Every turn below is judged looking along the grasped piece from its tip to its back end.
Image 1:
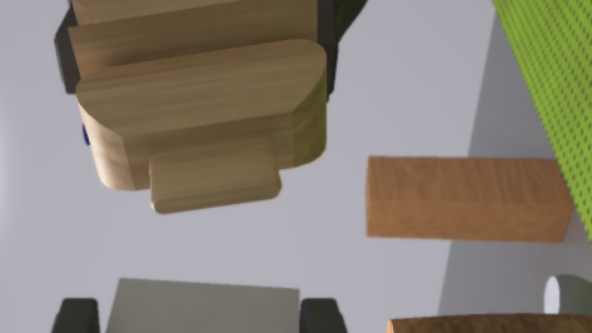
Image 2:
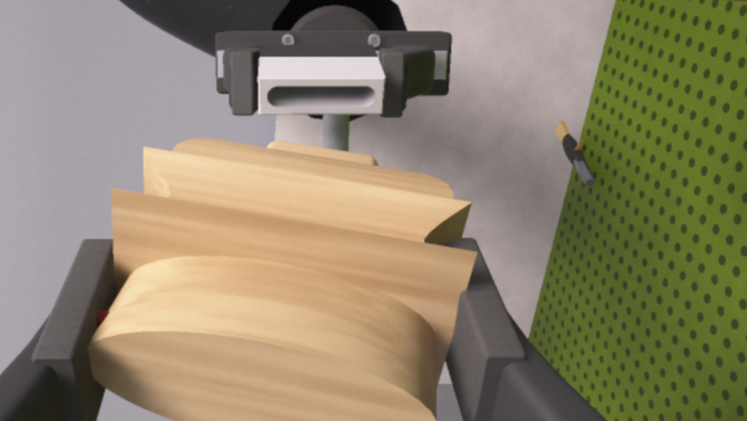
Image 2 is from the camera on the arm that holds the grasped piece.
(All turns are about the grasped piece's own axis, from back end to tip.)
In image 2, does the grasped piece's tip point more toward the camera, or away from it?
Away
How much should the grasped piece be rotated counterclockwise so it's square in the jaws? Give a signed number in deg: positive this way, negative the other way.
-5.6
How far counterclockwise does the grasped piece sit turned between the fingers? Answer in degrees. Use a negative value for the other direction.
5.6
